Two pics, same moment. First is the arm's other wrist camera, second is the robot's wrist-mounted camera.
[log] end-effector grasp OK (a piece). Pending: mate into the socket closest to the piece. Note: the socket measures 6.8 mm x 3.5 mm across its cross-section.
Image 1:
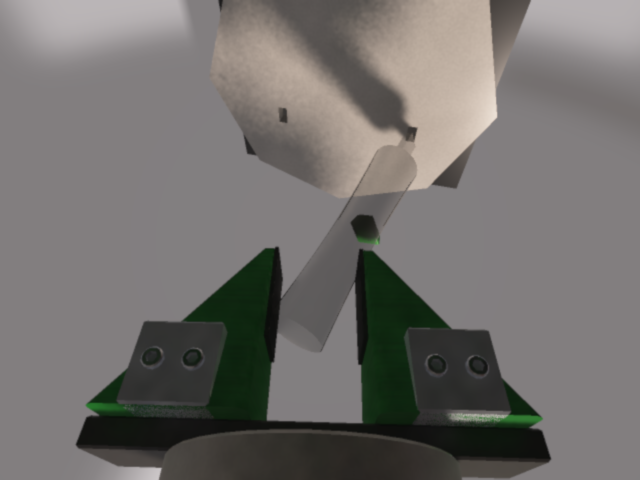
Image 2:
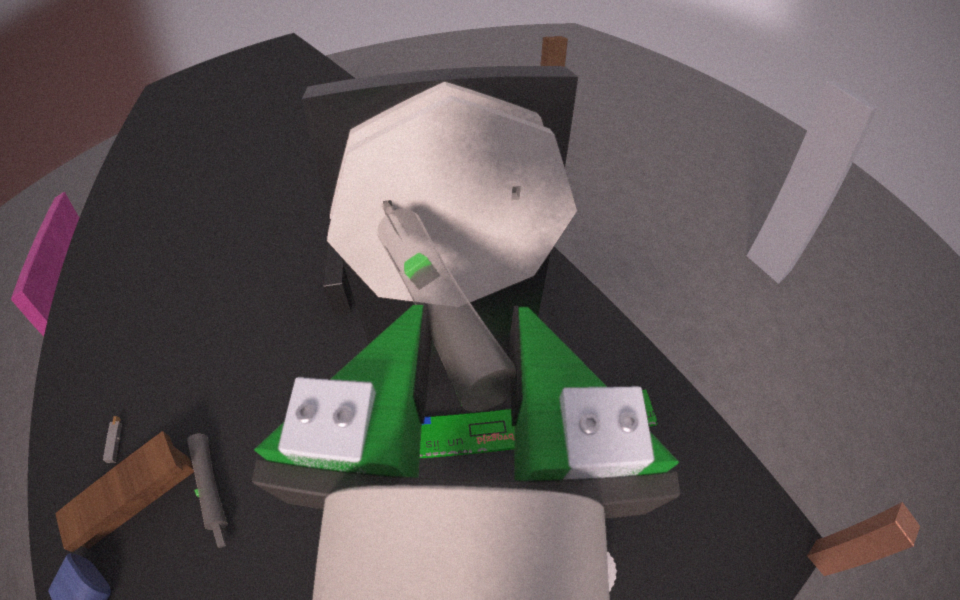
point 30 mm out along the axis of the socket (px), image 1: [402, 188]
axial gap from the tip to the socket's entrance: 1.9 mm
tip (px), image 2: [387, 207]
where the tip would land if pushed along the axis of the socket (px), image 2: [387, 205]

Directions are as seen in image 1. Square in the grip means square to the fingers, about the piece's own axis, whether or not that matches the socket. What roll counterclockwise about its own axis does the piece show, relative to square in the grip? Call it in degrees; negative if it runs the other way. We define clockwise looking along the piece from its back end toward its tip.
24
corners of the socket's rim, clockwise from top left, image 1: [408, 126], [417, 127], [414, 142], [405, 140]
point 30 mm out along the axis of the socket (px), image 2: [391, 259]
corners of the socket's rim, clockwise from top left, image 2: [382, 201], [391, 199], [393, 213], [384, 215]

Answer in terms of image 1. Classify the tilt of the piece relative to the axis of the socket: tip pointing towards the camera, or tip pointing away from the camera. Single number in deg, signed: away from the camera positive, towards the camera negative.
-1

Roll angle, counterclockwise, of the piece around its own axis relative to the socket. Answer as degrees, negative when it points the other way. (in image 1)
23

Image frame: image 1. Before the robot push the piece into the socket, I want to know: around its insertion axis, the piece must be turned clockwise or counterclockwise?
Clockwise
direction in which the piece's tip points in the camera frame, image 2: [-0.42, -0.65, 0.63]
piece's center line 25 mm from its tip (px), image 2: [408, 244]
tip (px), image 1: [410, 140]

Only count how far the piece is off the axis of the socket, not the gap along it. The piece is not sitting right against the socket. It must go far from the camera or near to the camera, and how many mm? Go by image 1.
Near to the camera, by 1.2 mm.

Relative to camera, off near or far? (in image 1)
Far
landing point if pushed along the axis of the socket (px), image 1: [410, 137]
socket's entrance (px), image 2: [388, 207]

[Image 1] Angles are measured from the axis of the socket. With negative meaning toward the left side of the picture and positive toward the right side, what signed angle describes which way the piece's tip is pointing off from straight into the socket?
+14°
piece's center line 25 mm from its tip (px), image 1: [385, 182]
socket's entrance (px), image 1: [411, 134]
